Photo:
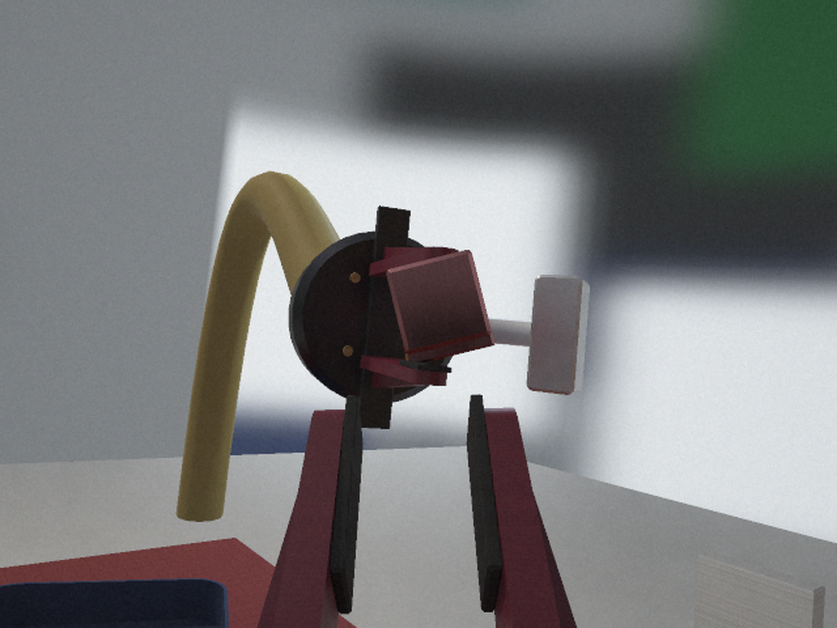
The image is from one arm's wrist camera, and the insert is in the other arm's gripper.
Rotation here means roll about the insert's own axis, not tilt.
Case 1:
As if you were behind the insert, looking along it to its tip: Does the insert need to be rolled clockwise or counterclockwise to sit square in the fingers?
counterclockwise

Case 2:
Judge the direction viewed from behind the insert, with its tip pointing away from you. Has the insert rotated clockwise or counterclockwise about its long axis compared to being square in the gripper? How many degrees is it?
clockwise, 19°

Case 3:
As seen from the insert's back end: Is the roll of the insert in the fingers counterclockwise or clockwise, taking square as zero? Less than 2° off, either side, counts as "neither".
clockwise
